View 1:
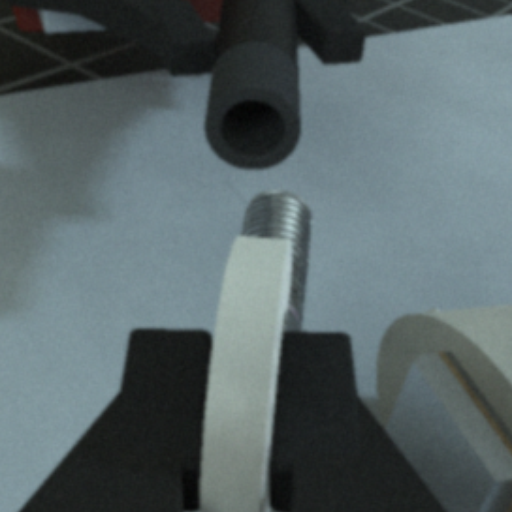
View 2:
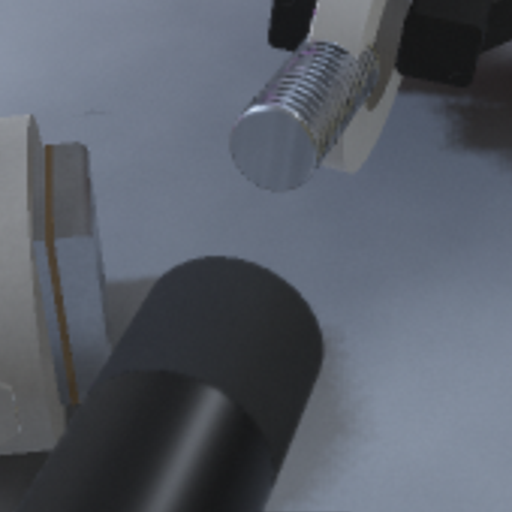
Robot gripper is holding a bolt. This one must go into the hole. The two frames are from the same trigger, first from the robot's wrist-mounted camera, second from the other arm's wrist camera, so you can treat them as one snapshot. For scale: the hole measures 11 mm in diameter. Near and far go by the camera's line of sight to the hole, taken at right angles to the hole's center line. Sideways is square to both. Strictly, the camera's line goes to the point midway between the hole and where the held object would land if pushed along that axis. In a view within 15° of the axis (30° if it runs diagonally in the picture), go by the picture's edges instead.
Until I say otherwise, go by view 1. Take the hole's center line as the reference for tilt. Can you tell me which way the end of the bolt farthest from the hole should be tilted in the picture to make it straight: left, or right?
Right

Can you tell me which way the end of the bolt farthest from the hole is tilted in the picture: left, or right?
Left

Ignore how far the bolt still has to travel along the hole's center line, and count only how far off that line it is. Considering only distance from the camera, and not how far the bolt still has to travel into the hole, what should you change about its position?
Move it farther from the camera

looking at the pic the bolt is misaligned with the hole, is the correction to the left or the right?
to the left

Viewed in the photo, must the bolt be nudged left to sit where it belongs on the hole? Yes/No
Yes

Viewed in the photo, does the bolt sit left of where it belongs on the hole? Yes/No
No
